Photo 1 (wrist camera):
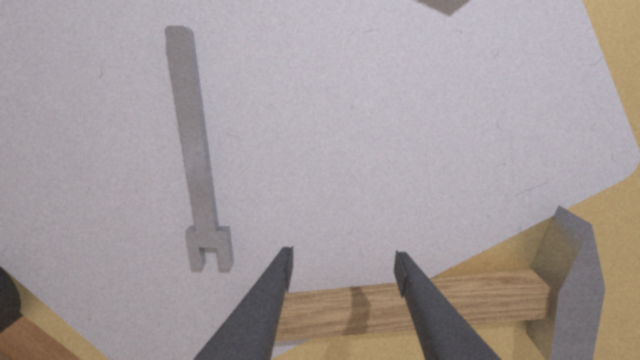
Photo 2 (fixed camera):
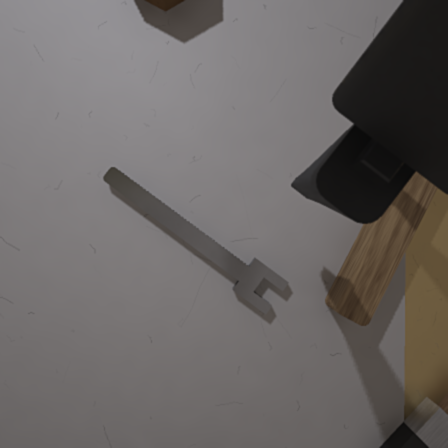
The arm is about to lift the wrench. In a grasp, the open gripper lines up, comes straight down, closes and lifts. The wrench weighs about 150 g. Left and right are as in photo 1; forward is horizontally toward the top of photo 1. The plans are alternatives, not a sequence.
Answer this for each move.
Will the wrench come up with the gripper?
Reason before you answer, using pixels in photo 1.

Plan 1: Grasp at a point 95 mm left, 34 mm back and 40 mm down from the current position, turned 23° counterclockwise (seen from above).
Open fingertips: (176, 275) and (244, 253)
Their height above the table: 10 mm
Way in: clear.
Between the pads: nothing. They close 3 mm short of it.
Answer: No.

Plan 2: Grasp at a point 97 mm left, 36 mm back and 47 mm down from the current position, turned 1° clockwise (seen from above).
Open fingertips: (173, 259) and (247, 264)
Their height above the table: 4 mm
Way in: clear.
The fingers overlap it by 4 mm from their tips.
Width at the pads: 29 mm
Once gripped, the pads press on it head-on.
Weight: about 150 g
Center of mass: (199, 172), 70 mm horizontally from the middle of where it's gripped
The pads can hold that.
Answer: Yes.

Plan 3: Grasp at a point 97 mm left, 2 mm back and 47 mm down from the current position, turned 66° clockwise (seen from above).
Open fingertips: (185, 186) and (224, 252)
Their height above the table: 4 mm
Way in: a finger hits the wrench at (190, 184).
Answer: No.
